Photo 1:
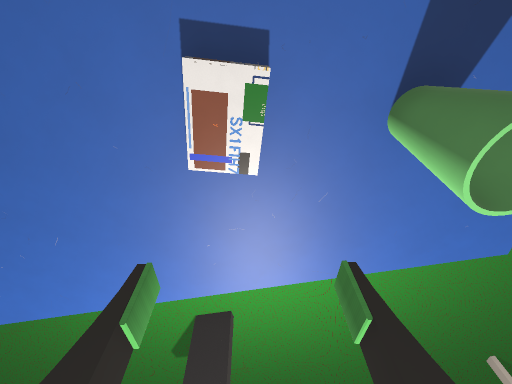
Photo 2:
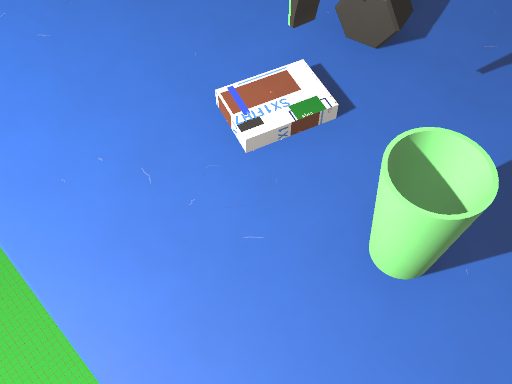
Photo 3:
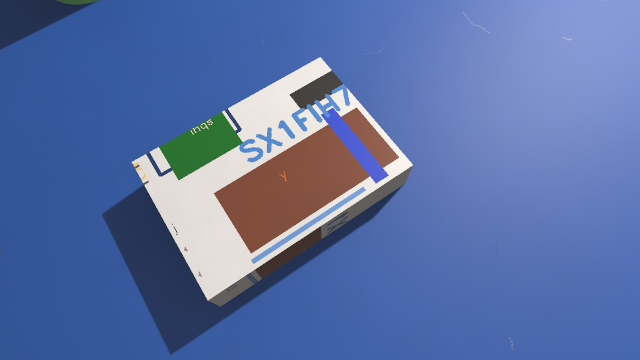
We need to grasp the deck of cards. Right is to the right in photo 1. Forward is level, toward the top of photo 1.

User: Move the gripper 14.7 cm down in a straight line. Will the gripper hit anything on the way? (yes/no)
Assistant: yes
